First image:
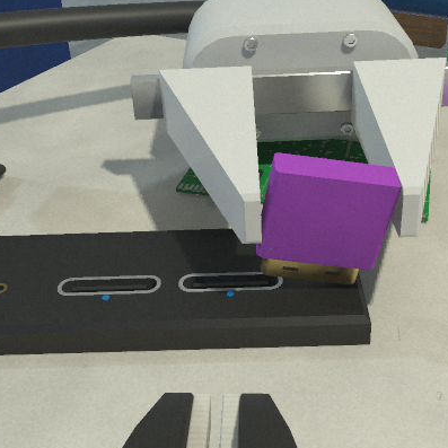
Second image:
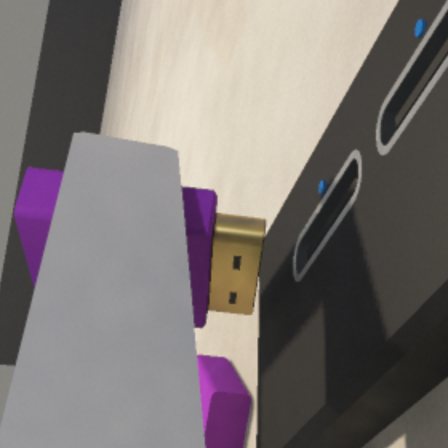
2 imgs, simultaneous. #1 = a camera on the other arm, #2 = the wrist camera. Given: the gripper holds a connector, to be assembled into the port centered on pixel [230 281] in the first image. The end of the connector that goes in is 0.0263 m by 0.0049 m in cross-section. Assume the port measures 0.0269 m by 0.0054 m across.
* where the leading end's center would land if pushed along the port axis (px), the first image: (307, 284)
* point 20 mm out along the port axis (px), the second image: (183, 198)
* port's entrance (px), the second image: (324, 220)
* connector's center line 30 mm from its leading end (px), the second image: (70, 247)

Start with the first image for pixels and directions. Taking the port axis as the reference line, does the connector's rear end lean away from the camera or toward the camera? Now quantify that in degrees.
toward, 5°

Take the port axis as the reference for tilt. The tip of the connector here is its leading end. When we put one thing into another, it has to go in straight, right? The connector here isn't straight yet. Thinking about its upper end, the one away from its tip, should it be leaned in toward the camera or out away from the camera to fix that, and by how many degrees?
Out away from the camera, 5 degrees.
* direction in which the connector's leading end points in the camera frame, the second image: [0.99, 0.12, 0.06]

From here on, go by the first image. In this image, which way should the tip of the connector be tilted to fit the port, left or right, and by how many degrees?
Right, 11 degrees
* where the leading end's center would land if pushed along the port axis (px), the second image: (280, 273)
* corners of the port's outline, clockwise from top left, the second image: (357, 151), (359, 186), (296, 279), (296, 248)
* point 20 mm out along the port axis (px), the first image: (227, 222)
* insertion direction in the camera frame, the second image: [0.95, 0.16, 0.26]

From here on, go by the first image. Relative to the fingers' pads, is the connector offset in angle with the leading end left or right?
left

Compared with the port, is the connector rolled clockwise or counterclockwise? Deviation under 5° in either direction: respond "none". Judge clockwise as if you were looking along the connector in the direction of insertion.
none
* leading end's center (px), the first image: (307, 274)
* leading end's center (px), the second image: (259, 270)

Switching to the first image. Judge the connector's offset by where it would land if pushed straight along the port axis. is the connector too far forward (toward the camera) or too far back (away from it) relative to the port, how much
too far forward, 2.0 mm

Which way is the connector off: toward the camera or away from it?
Toward the camera, 2.0 mm.
